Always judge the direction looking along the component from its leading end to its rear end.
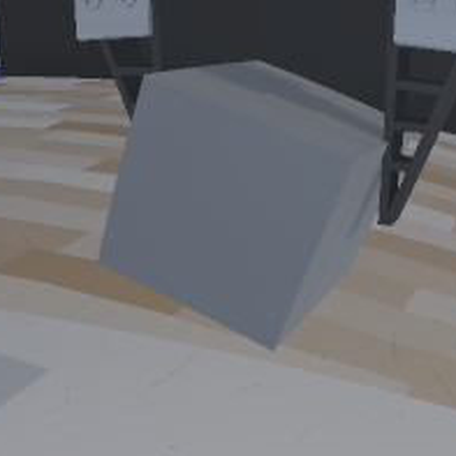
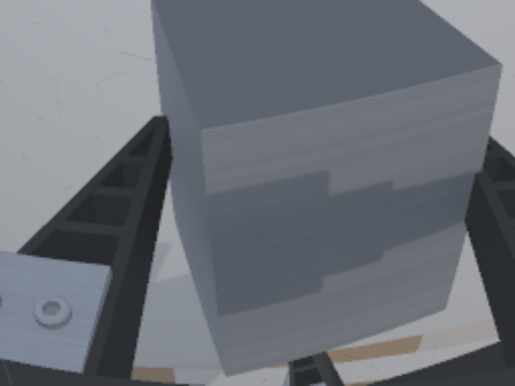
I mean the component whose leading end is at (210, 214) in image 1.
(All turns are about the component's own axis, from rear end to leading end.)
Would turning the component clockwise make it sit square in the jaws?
no
